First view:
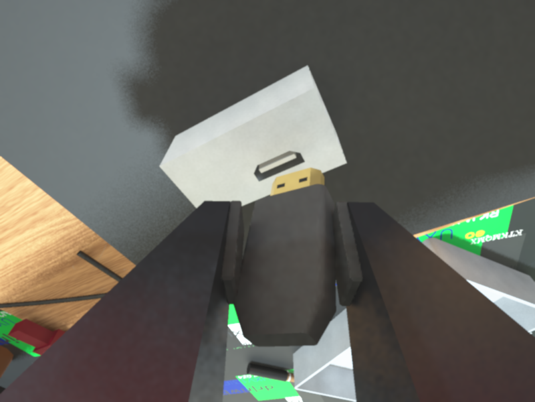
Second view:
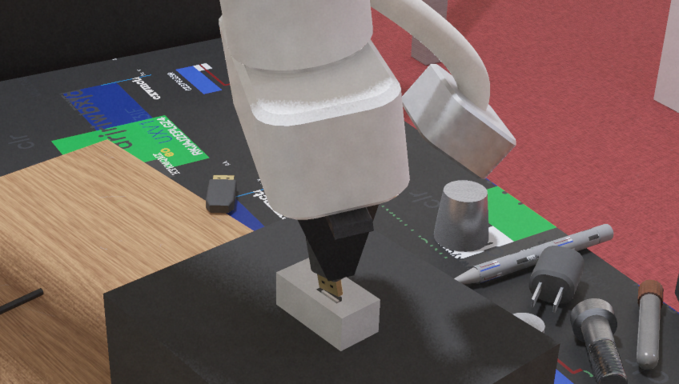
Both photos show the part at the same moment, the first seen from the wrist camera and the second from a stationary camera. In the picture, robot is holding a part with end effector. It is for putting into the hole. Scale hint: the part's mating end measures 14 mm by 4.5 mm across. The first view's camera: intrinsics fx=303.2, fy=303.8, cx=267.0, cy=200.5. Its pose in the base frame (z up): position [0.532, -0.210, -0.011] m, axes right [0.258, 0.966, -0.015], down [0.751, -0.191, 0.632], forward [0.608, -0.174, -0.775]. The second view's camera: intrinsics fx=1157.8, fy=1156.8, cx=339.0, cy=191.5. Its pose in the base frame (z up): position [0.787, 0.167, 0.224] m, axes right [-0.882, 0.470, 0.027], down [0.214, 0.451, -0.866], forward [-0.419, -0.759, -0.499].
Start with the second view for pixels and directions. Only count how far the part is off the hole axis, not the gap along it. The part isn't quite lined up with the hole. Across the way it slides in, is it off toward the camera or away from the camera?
toward
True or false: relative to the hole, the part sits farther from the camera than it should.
False
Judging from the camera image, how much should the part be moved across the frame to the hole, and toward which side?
0.9 mm toward the left
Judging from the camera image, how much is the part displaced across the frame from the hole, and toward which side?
0.9 mm toward the right
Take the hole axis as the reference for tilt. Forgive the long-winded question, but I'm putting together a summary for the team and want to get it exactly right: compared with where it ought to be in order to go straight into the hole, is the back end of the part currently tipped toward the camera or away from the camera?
Away
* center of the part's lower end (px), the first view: (296,177)
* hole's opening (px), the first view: (277,165)
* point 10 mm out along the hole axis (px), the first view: (277,186)
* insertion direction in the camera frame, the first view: [0.01, -0.63, 0.77]
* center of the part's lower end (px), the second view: (332,290)
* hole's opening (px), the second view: (330,294)
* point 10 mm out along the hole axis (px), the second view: (330,276)
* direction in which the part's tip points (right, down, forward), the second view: [0.14, 0.90, 0.42]
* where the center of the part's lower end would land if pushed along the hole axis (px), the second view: (332,300)
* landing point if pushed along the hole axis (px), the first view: (295,166)
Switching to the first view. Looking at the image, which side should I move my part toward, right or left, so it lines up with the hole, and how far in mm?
Left, 5.0 mm
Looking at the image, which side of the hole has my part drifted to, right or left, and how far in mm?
Right, 5.0 mm
